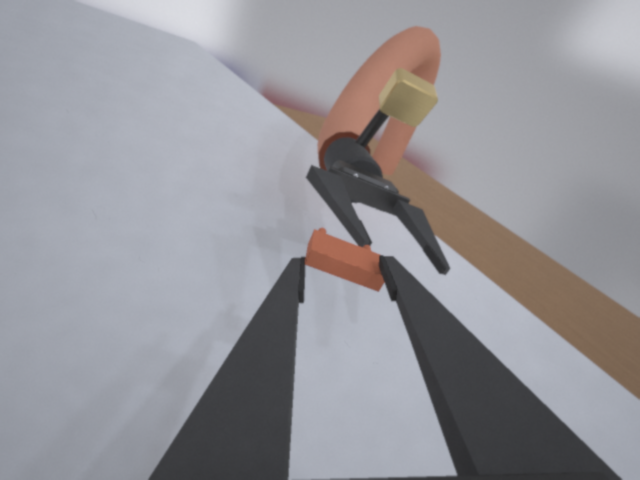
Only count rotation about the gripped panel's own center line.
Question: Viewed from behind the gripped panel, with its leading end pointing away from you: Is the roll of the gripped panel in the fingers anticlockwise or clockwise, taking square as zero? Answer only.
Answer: Clockwise
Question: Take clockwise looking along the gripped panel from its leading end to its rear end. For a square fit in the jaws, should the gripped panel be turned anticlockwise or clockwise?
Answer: Clockwise
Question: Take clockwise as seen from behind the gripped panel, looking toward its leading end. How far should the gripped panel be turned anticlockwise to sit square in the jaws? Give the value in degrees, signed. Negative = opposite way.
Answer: 23
